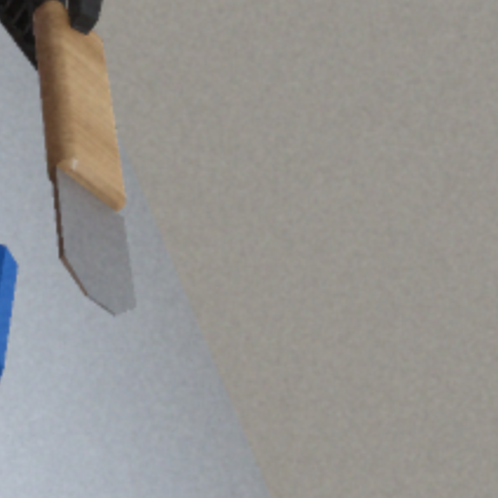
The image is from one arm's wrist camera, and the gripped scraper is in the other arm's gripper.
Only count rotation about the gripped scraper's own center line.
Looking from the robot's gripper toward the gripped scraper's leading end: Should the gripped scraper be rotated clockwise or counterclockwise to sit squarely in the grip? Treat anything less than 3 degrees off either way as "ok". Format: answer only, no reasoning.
Clockwise

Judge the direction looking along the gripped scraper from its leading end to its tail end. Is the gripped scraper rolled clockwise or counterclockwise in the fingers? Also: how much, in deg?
16 degrees clockwise

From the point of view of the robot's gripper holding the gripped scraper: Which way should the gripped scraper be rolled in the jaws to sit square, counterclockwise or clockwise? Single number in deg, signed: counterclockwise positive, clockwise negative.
-16
